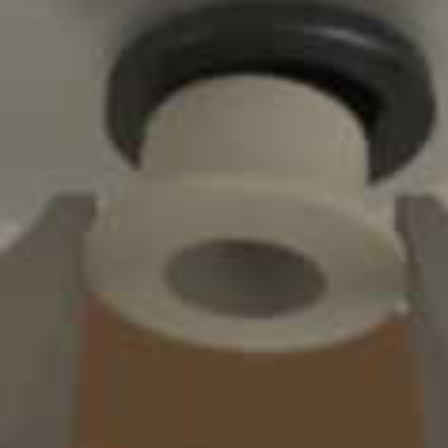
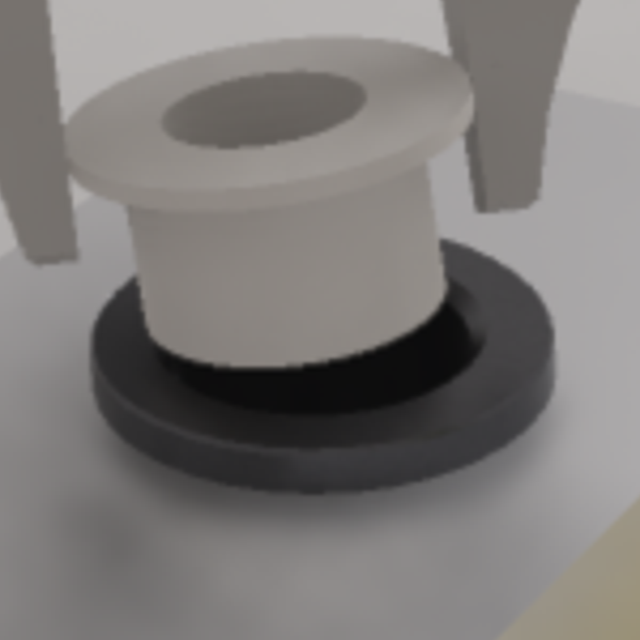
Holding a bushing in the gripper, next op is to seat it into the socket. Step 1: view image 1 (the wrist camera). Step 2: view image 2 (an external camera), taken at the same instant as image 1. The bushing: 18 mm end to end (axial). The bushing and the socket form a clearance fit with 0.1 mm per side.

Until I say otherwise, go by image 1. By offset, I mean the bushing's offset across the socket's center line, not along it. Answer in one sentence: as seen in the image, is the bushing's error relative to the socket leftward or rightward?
Its error is leftward.

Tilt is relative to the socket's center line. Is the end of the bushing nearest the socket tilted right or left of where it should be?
right

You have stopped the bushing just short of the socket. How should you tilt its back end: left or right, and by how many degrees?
Right, 4°

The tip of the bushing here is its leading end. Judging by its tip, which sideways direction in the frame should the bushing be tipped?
Left

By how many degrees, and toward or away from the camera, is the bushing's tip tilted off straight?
6 degrees, away from the camera.
